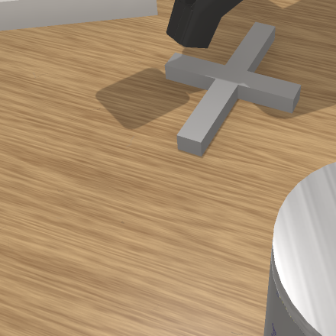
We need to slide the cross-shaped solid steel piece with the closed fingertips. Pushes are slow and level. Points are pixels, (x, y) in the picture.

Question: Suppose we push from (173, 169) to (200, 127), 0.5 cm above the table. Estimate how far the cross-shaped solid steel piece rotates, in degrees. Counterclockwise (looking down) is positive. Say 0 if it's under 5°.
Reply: 0

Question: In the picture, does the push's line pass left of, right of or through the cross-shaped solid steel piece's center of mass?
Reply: Through it

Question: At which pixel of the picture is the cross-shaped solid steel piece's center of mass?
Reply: (231, 81)
